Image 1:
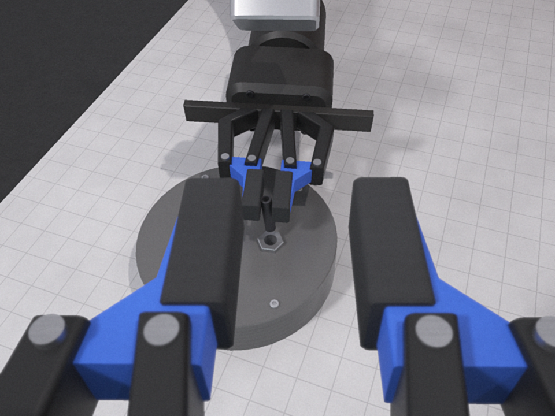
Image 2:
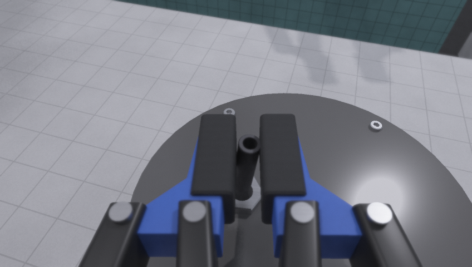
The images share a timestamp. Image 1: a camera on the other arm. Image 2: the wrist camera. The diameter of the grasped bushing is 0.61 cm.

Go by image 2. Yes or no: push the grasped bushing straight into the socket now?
No. Swing the grasped bushing's back end 4° left and 6° away from the camera, pivoting on its tip. Shift the grasped bushing 2.2 mm away from the camera. Then guide it straight in.
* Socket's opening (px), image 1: [270, 239]
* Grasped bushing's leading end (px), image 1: [270, 228]
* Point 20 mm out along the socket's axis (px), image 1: [268, 218]
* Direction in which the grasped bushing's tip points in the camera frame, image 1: [0.10, 0.71, 0.69]
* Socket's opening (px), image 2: [241, 191]
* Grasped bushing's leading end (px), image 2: [241, 183]
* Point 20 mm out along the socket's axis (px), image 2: [243, 155]
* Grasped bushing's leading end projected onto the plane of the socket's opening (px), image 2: [241, 196]
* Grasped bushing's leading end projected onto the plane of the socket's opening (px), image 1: [271, 236]
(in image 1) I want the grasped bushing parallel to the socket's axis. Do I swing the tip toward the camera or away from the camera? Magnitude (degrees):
Away, 6°
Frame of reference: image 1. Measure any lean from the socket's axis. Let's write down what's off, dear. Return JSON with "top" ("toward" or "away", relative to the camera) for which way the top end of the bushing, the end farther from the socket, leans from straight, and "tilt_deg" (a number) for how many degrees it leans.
{"top": "away", "tilt_deg": 6}
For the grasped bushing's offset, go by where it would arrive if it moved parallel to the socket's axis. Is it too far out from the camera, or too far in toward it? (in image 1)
Too far out from the camera, 2.1 mm.
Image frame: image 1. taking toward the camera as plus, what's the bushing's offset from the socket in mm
-2.1 mm
